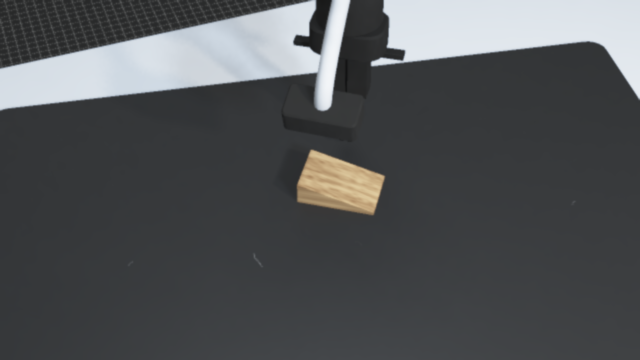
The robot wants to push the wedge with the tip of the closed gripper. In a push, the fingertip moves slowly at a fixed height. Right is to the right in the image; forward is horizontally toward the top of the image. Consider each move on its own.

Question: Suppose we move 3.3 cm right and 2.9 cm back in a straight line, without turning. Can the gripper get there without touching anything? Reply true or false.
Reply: true

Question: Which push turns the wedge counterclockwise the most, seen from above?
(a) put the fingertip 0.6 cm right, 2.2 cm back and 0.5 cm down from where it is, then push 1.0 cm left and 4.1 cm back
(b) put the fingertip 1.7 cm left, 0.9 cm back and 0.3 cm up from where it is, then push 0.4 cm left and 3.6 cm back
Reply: (b)

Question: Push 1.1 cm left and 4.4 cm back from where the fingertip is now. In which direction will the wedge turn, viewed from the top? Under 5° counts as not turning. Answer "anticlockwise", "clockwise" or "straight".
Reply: straight

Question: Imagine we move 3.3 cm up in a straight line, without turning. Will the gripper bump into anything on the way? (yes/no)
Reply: no

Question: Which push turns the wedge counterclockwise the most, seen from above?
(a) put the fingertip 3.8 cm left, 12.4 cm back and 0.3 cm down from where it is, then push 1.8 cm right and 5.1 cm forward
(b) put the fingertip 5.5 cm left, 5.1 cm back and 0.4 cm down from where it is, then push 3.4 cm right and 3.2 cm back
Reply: (b)

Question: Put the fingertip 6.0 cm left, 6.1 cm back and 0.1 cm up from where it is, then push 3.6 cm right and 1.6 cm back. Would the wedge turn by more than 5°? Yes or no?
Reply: Yes

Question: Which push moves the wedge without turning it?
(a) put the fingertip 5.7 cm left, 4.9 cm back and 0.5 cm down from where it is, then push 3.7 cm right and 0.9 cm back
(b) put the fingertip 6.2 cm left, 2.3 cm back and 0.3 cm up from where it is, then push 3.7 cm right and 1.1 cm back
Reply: (a)

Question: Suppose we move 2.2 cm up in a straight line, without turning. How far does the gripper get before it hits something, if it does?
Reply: All the way
